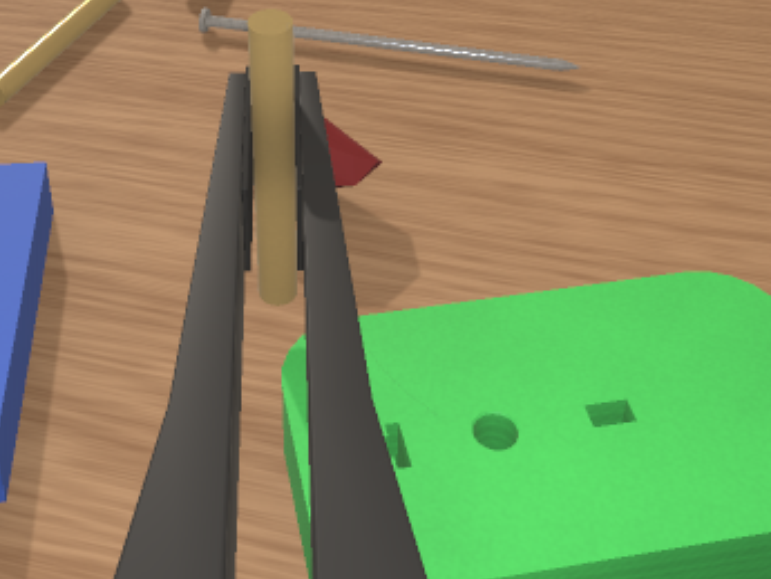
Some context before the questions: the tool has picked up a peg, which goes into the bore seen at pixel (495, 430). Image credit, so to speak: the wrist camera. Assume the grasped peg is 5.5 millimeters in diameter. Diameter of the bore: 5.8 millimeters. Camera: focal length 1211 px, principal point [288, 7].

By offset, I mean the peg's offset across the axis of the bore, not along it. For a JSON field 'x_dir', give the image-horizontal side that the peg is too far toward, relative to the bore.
left
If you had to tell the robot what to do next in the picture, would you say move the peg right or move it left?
I'd say move it right.
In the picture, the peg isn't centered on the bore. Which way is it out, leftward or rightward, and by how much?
Leftward, 29.8 mm
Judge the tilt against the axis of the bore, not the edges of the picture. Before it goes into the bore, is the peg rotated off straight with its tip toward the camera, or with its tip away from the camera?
It's rotated with its tip away from the camera.
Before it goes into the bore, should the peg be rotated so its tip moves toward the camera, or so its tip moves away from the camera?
It should be rotated so its tip moves toward the camera.
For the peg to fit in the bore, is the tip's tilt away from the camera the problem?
Yes
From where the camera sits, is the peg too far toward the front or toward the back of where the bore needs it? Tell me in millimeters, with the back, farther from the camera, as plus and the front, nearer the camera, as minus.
+17.7 mm
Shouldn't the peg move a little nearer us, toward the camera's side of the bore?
Yes
